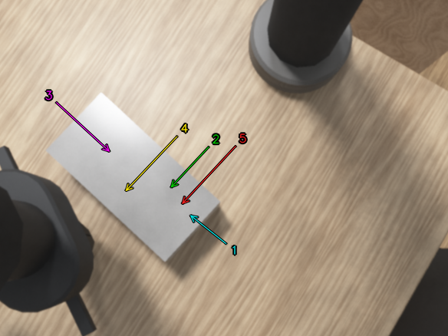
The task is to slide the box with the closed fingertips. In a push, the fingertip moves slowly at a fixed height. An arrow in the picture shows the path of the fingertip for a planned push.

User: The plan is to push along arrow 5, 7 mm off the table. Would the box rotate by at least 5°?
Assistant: Yes.
